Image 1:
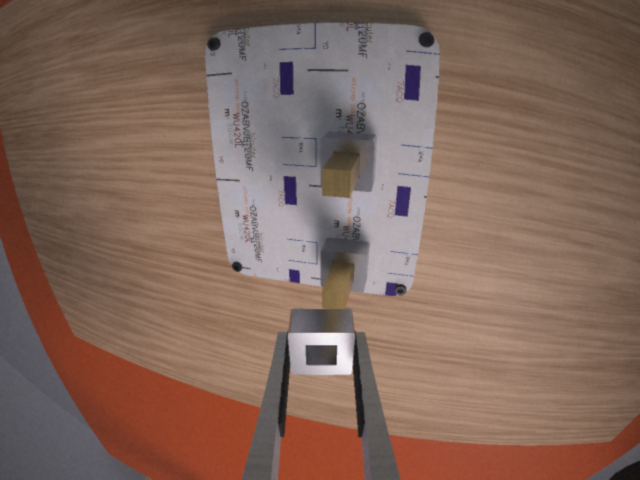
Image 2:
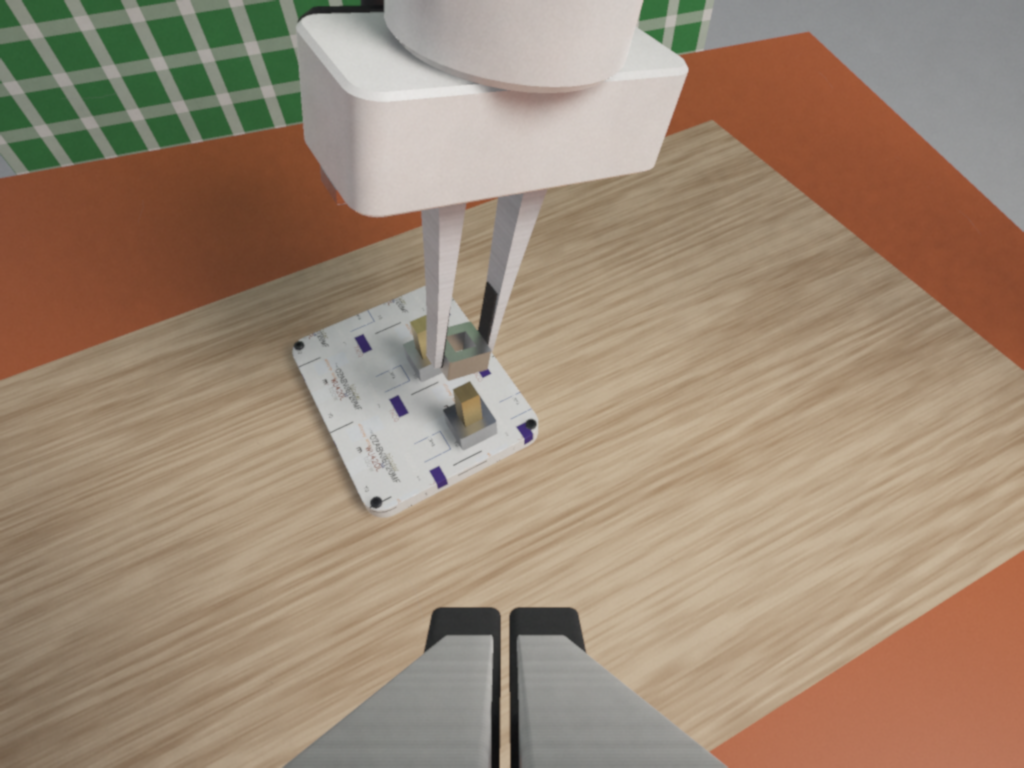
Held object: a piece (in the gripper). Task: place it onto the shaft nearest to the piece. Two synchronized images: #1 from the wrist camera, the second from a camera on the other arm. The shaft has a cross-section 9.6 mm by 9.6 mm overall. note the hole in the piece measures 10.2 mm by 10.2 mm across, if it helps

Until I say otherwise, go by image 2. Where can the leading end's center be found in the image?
(458, 360)

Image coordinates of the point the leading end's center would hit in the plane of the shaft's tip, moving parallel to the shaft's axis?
(462, 386)

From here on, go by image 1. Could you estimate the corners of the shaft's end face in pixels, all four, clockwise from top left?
(321, 290), (345, 293), (344, 311), (321, 308)

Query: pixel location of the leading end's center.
(321, 330)

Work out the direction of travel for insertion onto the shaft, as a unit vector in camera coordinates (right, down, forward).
[0.23, -0.49, 0.84]

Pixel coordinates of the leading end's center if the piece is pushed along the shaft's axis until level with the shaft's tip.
(333, 293)

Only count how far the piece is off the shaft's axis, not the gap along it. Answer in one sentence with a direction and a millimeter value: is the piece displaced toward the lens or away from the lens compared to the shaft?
It is displaced 3.6 mm toward the lens.

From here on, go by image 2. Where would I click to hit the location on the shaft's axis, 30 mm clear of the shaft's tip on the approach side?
(459, 353)

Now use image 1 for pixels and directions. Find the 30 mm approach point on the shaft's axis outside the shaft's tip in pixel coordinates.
(315, 356)

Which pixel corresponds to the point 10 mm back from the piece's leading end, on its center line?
(321, 351)

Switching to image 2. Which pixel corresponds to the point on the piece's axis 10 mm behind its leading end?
(460, 344)

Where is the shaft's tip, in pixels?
(465, 392)

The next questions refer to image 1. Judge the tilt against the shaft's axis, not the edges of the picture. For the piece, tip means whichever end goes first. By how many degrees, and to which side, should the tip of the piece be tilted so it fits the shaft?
13° to the right

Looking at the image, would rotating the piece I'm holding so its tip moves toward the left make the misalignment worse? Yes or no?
Yes

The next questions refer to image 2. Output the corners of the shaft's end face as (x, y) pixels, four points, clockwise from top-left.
(452, 389), (470, 380), (479, 394), (461, 403)

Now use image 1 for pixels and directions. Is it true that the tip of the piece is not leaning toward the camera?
Yes

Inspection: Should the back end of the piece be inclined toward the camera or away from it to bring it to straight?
The back end should be inclined 4° away from the camera.

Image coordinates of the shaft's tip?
(333, 300)

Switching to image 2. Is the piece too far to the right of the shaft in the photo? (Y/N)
N

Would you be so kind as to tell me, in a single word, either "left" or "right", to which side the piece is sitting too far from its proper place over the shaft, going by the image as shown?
left
